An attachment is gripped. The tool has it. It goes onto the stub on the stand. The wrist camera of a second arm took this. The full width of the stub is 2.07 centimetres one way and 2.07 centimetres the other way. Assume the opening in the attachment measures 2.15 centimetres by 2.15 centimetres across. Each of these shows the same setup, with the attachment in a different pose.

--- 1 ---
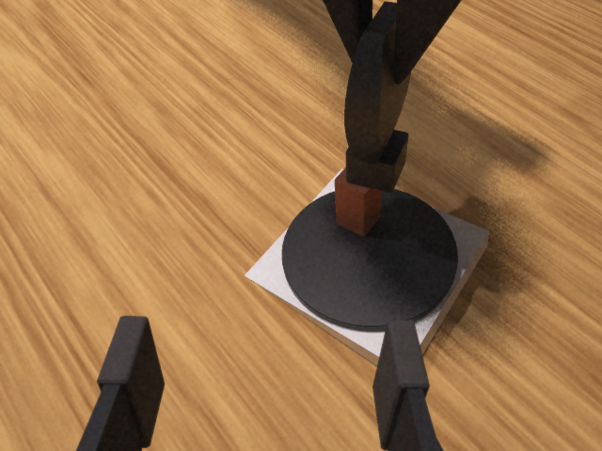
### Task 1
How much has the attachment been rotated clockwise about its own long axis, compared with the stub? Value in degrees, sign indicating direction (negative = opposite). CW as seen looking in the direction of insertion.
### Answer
-12
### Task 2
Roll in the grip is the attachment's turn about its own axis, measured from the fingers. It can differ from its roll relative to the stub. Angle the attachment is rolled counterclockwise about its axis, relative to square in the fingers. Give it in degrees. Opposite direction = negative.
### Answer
12
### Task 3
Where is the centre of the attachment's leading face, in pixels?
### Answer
(376, 171)
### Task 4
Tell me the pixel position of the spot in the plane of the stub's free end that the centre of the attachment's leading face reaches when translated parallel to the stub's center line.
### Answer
(376, 171)
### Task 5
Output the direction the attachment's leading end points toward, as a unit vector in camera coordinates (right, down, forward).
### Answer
[0.08, 0.63, 0.77]

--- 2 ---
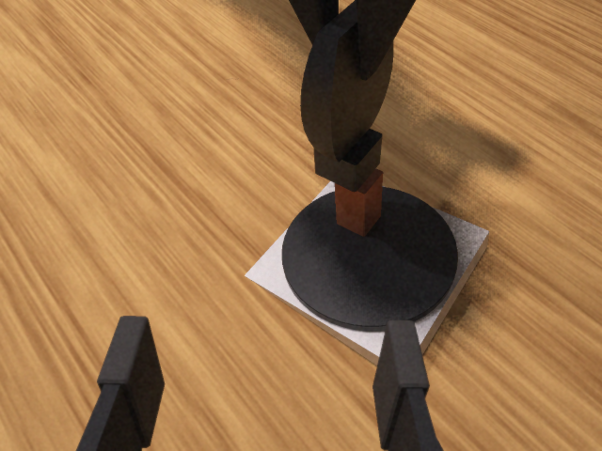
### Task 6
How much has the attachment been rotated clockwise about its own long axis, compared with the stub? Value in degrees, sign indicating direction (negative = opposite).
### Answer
0
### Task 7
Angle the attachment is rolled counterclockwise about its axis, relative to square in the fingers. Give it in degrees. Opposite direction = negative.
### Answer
0
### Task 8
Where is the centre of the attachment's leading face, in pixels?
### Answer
(347, 167)
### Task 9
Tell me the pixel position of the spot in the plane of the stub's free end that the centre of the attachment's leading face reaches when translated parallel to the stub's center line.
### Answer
(347, 176)
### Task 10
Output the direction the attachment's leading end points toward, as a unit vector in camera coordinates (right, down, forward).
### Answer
[0.07, 0.59, 0.80]

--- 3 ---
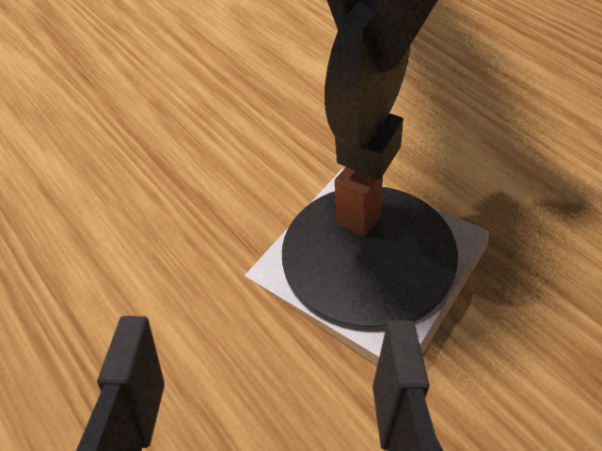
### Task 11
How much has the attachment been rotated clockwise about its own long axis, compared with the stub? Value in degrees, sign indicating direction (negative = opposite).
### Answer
-4
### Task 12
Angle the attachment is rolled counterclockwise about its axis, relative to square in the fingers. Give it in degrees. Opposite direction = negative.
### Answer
22
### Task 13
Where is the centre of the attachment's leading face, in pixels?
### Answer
(368, 154)
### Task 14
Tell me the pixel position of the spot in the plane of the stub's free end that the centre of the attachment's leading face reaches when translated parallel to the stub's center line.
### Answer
(368, 170)
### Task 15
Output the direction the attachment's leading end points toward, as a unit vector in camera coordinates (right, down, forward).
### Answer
[0.11, 0.54, 0.83]

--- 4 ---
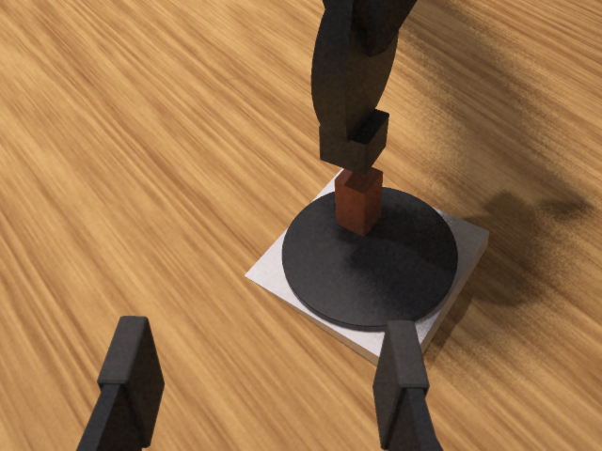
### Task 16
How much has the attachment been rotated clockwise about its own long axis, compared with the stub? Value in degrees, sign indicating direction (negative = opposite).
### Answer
-6
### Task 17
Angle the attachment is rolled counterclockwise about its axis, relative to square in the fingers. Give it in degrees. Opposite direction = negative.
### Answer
24
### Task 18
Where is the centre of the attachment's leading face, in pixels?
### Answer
(353, 152)
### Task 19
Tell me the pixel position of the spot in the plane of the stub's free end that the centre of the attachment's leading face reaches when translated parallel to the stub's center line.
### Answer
(353, 178)
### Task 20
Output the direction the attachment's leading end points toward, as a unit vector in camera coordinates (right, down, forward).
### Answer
[0.05, 0.63, 0.78]

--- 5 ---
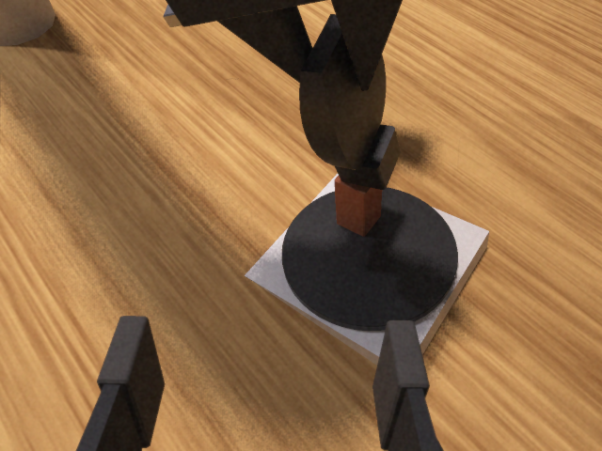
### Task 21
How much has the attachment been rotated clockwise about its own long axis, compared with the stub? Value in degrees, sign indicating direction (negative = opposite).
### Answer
-9
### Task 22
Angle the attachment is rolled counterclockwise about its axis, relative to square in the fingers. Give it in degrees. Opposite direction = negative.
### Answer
-16
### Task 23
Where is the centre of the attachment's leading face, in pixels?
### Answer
(370, 165)
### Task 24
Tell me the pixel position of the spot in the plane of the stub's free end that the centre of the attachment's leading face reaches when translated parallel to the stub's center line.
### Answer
(370, 172)
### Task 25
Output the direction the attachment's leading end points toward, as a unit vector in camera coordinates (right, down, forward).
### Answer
[0.32, 0.46, 0.83]

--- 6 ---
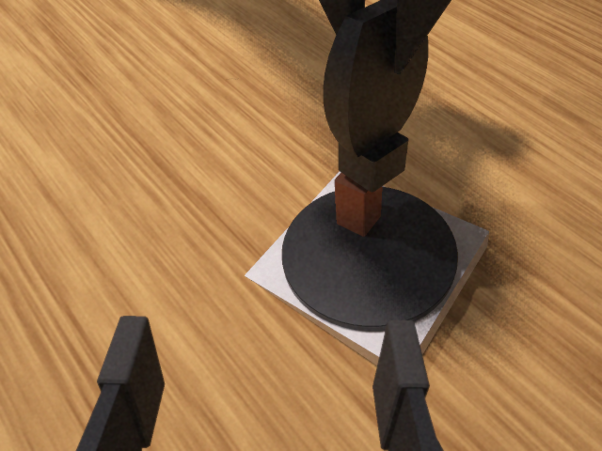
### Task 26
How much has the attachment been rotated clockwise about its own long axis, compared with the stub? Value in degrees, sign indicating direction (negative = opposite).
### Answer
13
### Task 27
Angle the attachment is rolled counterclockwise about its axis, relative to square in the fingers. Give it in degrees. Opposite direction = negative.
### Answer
-19
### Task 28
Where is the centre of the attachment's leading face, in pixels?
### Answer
(371, 169)
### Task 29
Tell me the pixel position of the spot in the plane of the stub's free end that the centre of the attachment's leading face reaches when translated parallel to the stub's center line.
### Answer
(371, 176)
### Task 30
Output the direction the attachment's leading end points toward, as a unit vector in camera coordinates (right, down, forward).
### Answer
[0.06, 0.68, 0.73]

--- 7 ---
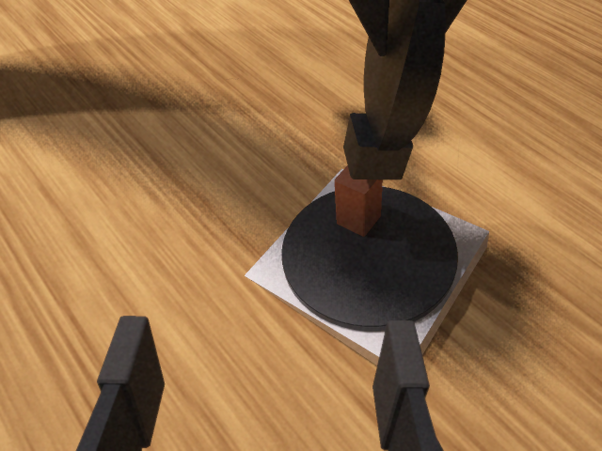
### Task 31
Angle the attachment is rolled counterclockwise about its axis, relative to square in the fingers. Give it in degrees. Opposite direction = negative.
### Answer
0
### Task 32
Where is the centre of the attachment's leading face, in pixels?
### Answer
(372, 162)
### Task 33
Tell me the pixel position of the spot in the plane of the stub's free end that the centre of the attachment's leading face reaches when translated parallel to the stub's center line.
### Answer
(371, 187)
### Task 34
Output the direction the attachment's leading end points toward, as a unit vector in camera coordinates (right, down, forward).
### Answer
[-0.10, 0.67, 0.74]

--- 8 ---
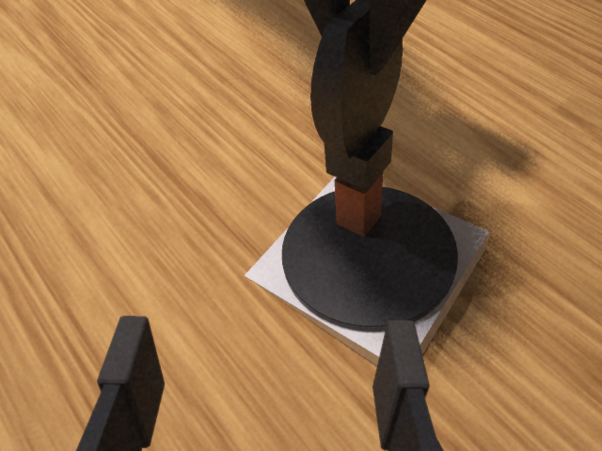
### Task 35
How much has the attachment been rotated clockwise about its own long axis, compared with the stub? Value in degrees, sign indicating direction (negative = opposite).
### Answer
0
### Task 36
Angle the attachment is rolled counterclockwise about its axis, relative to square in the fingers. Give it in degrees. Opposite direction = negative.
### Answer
0
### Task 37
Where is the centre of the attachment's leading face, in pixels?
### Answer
(358, 166)
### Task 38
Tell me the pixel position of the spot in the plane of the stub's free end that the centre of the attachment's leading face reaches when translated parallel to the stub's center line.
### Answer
(358, 176)
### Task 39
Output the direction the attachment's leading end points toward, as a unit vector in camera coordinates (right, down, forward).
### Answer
[0.09, 0.63, 0.77]
